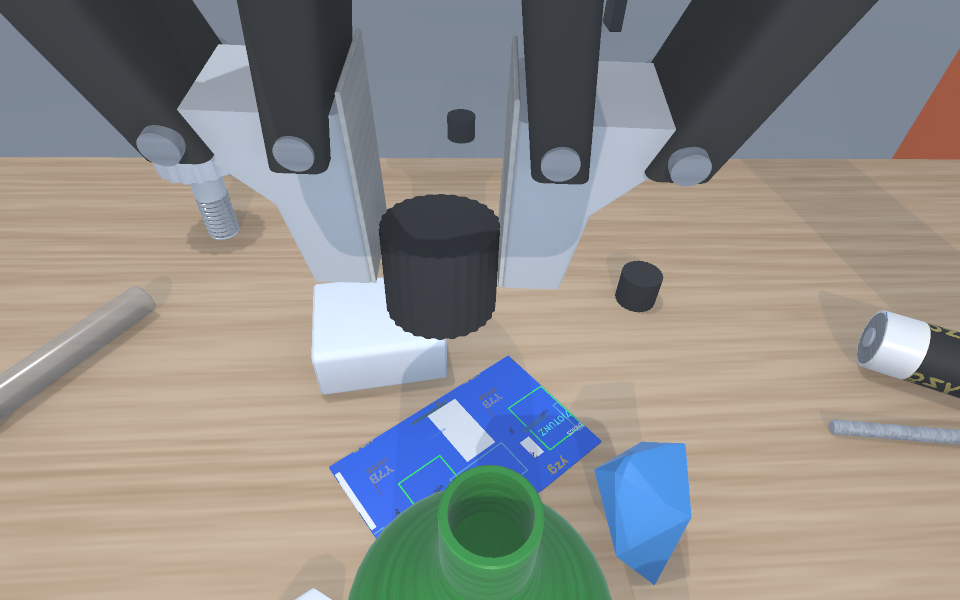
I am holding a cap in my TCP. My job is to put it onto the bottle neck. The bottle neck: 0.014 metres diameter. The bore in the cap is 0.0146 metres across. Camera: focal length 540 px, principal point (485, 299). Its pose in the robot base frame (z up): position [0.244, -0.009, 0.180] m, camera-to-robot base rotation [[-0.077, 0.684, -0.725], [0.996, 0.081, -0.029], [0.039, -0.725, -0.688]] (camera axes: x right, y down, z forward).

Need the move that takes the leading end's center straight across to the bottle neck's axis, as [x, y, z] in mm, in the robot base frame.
[36.4, 11.5, 0.0]

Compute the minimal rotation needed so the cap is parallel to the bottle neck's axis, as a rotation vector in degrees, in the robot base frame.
[0, 4, 0]

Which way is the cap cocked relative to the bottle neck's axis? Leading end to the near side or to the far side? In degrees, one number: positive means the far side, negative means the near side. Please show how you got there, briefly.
If it were straight, the cap would be seen about 46° from end-on
It's seen about 50° from end-on
Its upper end leans 50 - 46 = 4° to the far side, so its leading end points to the near side
Final answer: -4

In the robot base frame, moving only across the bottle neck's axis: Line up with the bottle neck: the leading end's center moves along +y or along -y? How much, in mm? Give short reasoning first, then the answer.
Move right ≈ 8.0 mm, along [-0.09, 1.00, 0.00]
Move to the far side ≈ -37.4 mm, along [-1.00, -0.09, 0.00]
y: 8.0 × 1.0 + -37.4 × -0.09 = 11.4 mm
Final answer: 11.4 mm +y

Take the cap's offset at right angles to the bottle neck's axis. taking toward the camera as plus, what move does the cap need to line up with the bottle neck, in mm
+37.4 mm

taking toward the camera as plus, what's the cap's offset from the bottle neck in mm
-37.4 mm

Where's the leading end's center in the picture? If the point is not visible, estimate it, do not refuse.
(441, 302)

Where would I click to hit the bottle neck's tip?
(491, 512)

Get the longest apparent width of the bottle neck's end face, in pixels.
107

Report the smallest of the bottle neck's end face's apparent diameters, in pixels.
103

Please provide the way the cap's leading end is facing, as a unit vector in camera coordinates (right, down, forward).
[-0.04, 0.77, 0.64]

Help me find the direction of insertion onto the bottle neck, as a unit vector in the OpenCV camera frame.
[-0.04, 0.72, 0.69]

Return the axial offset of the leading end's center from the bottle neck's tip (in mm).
2.0

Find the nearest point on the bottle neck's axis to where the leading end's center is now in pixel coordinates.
(492, 505)

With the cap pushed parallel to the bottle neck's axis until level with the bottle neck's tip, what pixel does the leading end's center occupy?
(441, 310)
